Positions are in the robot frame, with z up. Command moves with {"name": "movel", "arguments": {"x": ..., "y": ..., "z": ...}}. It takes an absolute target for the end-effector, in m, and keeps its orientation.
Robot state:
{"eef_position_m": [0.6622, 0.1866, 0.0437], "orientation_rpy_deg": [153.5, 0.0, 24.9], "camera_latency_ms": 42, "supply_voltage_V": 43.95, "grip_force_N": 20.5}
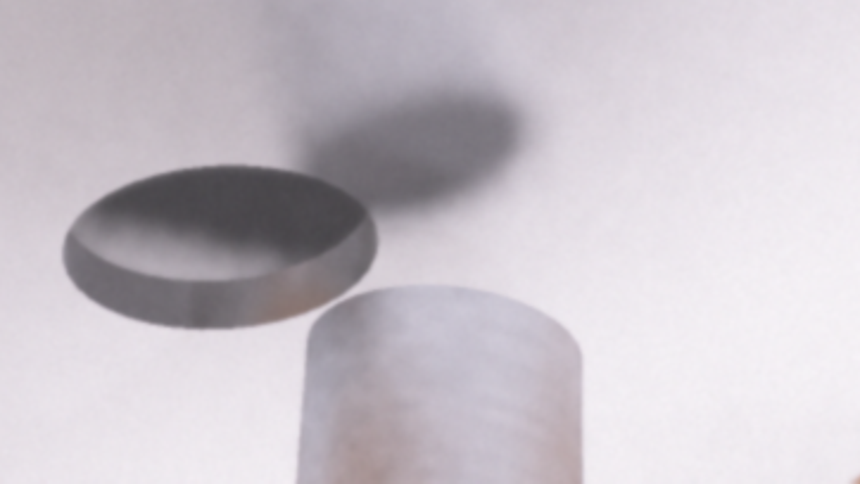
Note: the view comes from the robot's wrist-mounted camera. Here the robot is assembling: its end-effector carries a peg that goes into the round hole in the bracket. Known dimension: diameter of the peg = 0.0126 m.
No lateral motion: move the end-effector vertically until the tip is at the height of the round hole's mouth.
{"name": "movel", "arguments": {"x": 0.6622, "y": 0.1866, "z": 0.0385}}
